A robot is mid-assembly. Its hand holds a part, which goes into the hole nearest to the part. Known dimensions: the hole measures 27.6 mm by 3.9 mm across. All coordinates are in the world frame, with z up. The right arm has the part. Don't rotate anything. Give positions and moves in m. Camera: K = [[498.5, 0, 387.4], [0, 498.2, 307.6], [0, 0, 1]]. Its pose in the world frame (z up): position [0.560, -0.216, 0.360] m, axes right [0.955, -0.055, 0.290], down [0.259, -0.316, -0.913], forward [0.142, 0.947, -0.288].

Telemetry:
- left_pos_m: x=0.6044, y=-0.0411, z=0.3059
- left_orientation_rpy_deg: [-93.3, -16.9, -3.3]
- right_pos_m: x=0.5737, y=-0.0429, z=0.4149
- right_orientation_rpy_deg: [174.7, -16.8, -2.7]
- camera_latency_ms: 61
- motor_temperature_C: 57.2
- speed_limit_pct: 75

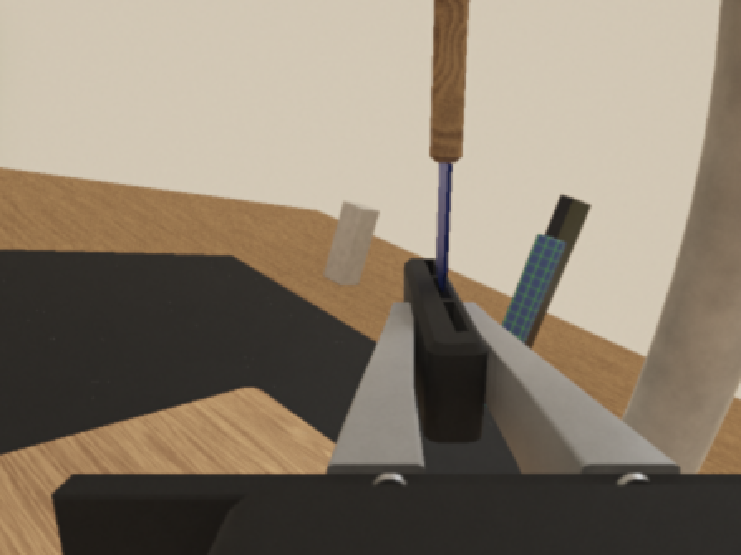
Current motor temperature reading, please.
57.2 C
